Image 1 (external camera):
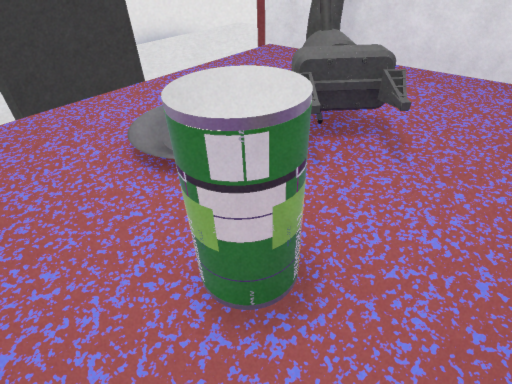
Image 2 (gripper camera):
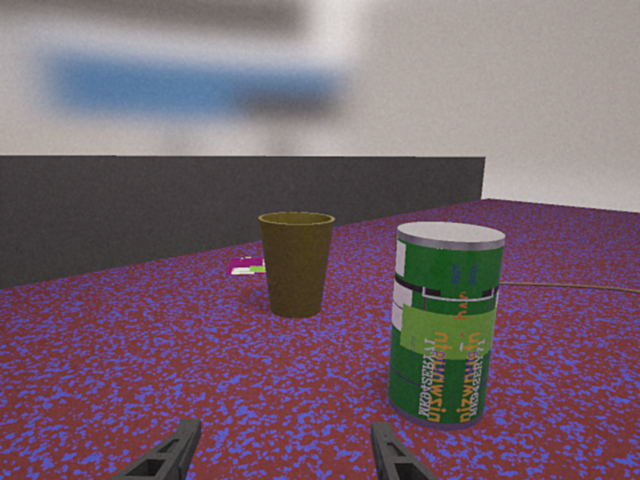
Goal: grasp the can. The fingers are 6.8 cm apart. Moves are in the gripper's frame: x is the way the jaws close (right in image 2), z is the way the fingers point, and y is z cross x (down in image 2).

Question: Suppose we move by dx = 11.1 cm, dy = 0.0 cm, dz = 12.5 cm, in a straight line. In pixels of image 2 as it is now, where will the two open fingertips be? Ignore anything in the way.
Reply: (409, 313) and (507, 315)

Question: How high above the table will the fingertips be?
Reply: 6.1 cm

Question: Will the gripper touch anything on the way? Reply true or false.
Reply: true

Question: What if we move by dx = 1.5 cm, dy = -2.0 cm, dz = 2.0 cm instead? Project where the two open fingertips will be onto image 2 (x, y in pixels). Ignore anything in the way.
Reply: (245, 358) and (400, 361)

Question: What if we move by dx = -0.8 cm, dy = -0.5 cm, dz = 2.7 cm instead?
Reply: (199, 380) and (346, 383)

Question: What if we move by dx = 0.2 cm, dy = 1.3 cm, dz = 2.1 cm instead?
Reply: (219, 423) and (367, 426)

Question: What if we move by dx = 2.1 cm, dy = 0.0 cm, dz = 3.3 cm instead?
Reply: (263, 383) and (404, 385)

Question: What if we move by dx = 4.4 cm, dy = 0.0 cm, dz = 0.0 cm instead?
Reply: (312, 429) and (479, 432)

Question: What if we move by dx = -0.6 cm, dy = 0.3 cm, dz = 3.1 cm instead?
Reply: (207, 389) and (350, 391)

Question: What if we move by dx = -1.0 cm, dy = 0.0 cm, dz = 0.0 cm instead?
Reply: (176, 427) and (345, 429)

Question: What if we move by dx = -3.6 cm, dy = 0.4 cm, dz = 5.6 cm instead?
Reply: (162, 365) and (290, 367)
